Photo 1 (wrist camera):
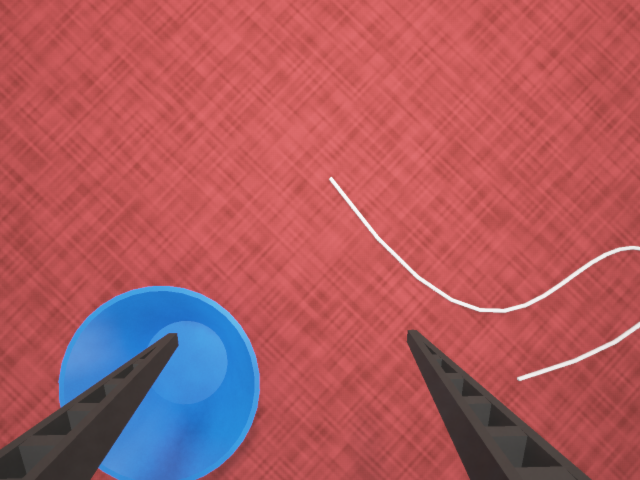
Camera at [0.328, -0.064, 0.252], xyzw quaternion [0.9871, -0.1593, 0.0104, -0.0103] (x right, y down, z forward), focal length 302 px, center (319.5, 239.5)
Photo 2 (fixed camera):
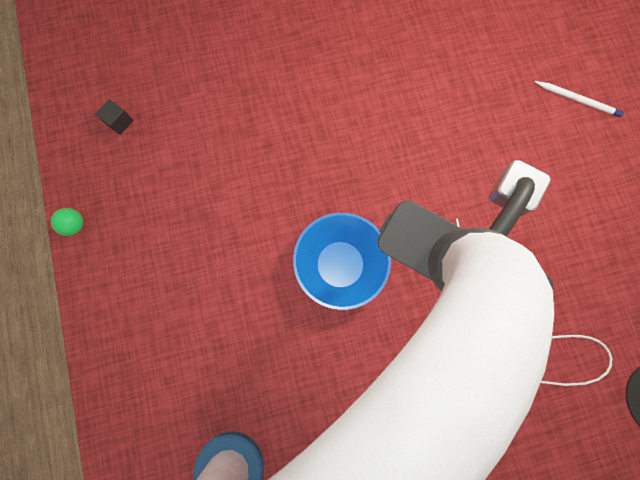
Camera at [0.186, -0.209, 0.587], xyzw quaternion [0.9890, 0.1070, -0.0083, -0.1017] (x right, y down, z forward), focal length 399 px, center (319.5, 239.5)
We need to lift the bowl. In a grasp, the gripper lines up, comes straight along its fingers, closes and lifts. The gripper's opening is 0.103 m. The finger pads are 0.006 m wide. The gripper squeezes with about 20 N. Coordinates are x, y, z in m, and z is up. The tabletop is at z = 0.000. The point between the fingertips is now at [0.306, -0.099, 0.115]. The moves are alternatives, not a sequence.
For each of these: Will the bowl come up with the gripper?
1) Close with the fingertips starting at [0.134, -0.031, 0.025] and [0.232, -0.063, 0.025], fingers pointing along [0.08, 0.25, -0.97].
No.
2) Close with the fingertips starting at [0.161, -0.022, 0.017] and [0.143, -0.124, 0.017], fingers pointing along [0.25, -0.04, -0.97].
No.
